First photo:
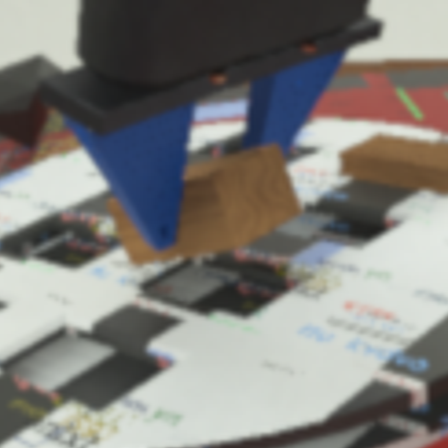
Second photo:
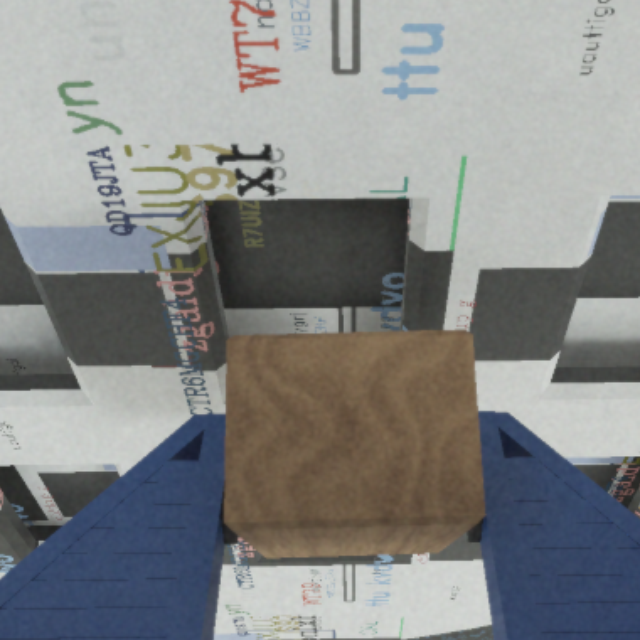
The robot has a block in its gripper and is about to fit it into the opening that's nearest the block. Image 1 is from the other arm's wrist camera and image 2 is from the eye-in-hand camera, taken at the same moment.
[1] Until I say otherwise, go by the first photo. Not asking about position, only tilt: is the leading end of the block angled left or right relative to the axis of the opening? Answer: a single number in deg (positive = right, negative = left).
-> 13
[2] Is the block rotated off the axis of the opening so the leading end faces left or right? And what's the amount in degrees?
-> right, 13°
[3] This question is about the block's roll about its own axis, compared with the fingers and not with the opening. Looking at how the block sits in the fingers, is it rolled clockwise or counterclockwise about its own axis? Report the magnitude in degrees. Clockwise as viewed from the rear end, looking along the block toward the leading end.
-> 0°
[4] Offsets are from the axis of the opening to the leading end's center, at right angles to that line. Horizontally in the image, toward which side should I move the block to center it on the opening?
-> The left.
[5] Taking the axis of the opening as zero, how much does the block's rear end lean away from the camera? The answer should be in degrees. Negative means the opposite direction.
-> 12
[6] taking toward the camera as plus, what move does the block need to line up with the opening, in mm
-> -9 mm
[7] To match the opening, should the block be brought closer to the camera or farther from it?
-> Farther
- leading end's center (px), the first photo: [214, 241]
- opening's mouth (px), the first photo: [216, 279]
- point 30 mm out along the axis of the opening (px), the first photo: [203, 182]
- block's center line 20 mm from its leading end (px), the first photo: [189, 174]
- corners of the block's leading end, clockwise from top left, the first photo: [135, 266], [194, 234], [300, 214], [239, 249]
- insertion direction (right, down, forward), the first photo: [0.08, 0.83, 0.56]
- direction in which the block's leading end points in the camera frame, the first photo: [0.32, 0.87, 0.38]
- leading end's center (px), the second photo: [348, 381]
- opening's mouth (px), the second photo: [311, 315]
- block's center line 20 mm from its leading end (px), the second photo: [353, 538]
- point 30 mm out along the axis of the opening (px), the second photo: [309, 508]
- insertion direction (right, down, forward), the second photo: [-0.02, -0.81, 0.59]
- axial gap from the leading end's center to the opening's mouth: 1.5 cm
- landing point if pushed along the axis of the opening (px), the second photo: [347, 286]
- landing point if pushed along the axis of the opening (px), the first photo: [221, 290]
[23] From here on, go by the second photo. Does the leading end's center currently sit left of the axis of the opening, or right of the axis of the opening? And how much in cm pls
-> right, 0.5 cm
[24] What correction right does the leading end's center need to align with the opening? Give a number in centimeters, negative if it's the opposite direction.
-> -0.5
